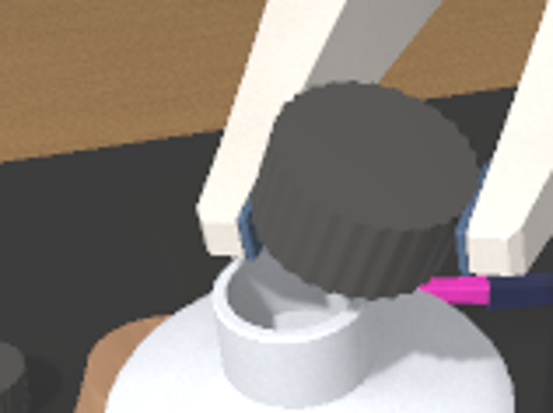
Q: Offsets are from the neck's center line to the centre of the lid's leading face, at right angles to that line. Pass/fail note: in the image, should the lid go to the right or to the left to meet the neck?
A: To the left
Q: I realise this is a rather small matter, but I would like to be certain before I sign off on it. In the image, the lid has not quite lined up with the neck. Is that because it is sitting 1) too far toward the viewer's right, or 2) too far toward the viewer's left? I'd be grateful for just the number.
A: 1
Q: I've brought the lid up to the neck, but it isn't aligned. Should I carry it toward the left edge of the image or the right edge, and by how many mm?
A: The left edge, 8.5 mm
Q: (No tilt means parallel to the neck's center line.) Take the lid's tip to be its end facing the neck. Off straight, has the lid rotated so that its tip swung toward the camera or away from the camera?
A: Away from the camera
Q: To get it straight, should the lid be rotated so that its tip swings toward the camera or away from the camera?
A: Toward the camera
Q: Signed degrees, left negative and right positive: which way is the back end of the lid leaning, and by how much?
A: +19°
